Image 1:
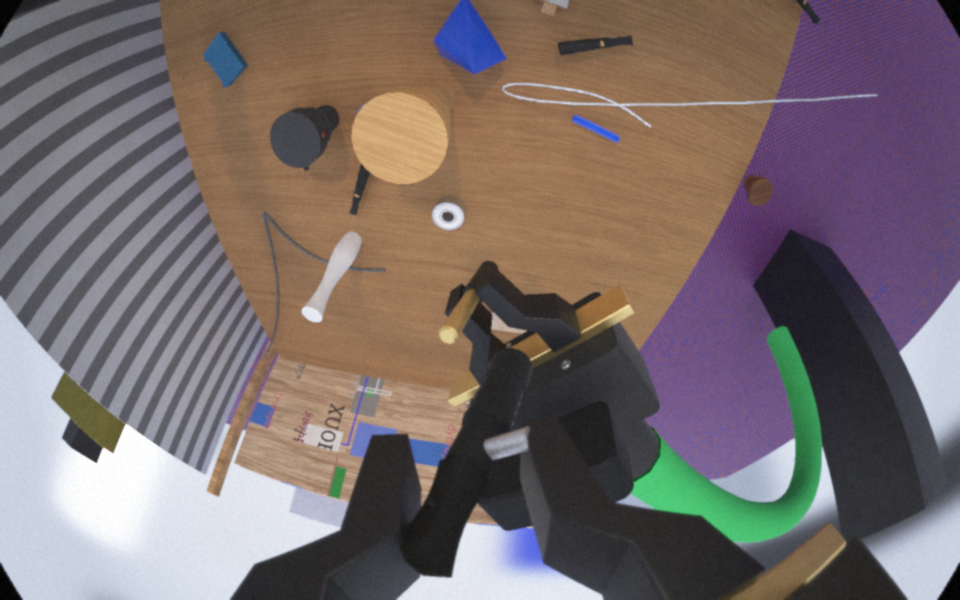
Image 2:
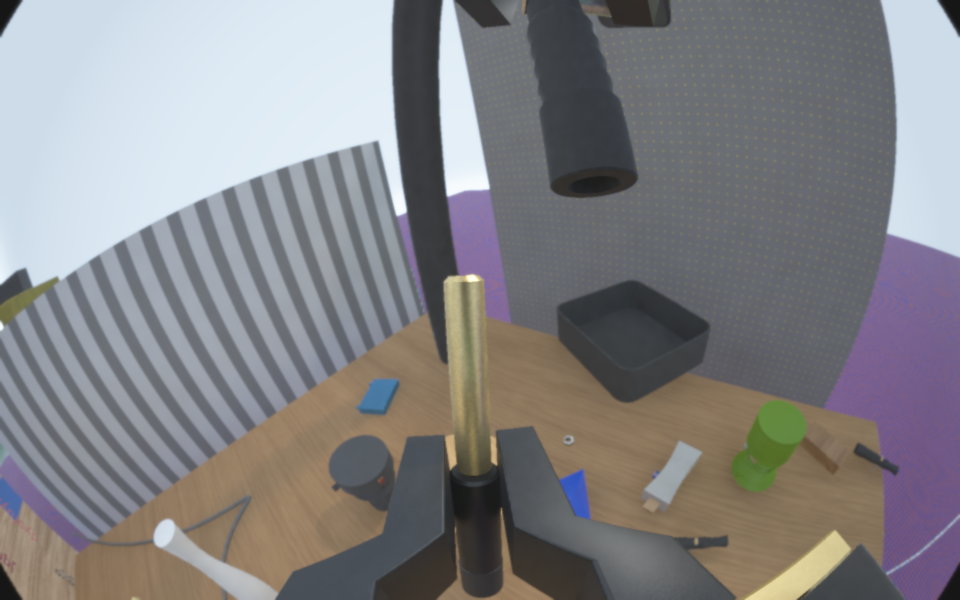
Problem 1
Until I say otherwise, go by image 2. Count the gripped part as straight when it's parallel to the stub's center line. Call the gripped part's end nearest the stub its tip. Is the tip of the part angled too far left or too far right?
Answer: Too far right
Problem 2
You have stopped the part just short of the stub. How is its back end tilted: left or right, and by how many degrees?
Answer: Left, 3°
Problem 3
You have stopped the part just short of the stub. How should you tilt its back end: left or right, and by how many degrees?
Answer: Right, 3°
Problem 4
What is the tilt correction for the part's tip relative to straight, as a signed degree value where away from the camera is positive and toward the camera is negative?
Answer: +5°
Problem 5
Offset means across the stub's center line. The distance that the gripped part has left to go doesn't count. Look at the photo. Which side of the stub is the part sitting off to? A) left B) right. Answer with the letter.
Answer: B
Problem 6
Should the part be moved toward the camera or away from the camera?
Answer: away from the camera
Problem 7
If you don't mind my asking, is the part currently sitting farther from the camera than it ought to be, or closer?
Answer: closer
